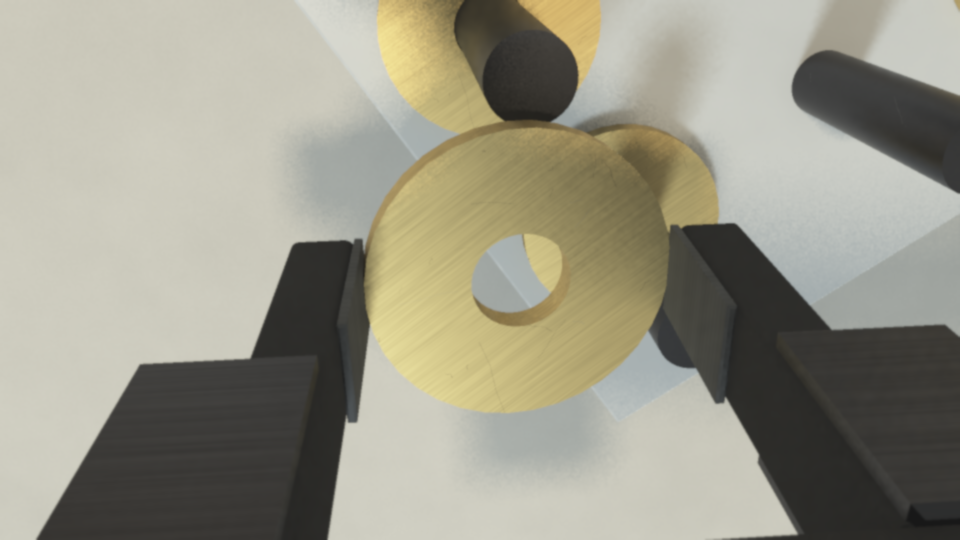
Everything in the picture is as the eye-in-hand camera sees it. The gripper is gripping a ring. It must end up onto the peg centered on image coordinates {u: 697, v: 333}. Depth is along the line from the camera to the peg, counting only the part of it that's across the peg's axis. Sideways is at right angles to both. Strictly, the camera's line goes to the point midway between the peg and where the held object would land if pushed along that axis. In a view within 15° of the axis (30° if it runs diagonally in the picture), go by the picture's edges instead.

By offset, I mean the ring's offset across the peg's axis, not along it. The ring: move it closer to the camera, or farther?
Farther
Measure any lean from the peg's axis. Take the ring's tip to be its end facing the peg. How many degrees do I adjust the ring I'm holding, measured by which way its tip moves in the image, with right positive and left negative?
4°
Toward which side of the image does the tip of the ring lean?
Left
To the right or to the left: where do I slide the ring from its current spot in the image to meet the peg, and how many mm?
To the right, 23 mm
